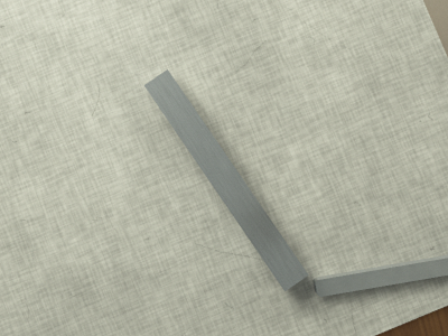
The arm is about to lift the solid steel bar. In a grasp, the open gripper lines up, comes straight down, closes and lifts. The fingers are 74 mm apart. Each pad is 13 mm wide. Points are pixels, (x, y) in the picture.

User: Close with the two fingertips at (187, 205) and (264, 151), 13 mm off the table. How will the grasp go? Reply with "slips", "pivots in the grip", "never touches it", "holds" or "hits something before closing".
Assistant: holds
